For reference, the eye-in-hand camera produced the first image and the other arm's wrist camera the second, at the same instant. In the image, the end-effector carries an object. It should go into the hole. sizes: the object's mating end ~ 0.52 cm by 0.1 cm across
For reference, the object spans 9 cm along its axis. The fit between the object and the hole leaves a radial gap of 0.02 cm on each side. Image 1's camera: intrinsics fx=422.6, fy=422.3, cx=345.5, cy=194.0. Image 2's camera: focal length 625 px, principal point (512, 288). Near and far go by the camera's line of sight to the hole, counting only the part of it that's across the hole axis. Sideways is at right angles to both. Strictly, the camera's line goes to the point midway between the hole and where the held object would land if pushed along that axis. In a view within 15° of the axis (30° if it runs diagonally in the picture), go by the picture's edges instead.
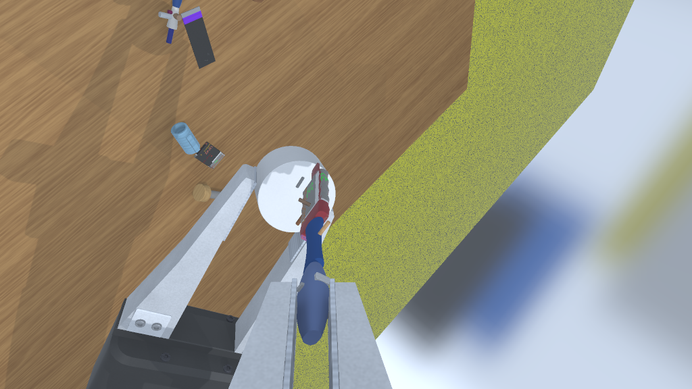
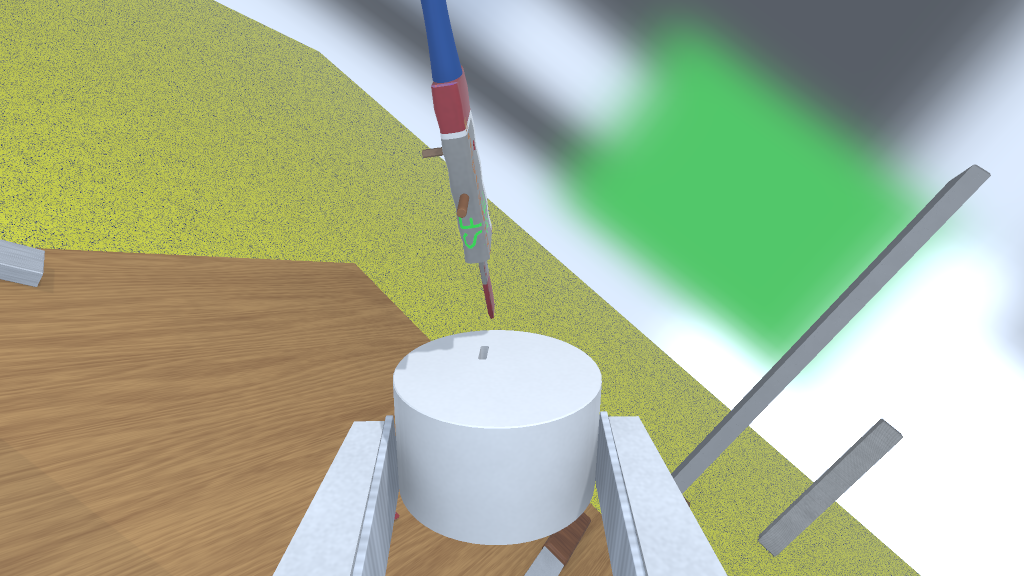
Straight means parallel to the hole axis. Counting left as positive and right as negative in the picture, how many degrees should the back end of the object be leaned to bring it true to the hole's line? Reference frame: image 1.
-15°
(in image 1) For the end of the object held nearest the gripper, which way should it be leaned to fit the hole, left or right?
right
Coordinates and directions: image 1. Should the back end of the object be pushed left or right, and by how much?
Right, 15°
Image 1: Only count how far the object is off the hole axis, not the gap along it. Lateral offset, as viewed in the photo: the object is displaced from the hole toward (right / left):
Right
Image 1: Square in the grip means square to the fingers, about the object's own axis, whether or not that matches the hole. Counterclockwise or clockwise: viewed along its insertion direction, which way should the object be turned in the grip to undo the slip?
It should be turned counterclockwise in the grip.
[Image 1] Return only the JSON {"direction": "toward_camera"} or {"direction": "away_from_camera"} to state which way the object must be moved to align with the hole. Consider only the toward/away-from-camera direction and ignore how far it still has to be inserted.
{"direction": "away_from_camera"}
